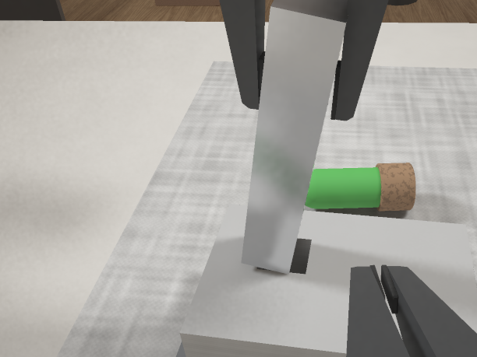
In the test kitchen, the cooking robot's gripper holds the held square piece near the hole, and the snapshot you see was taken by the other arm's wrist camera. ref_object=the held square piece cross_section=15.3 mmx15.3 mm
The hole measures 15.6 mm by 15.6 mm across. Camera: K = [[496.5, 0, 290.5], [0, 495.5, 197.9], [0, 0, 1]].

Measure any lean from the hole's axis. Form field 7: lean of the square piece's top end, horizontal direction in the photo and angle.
Right, 9°

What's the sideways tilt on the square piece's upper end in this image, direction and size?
Right, 9°

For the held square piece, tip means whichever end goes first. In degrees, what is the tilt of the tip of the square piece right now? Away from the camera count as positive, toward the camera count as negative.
+5°

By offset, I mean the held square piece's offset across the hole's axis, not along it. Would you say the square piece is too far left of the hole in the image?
Yes

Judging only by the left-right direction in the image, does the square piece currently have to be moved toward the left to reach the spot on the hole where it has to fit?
No

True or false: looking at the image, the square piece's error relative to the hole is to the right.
False
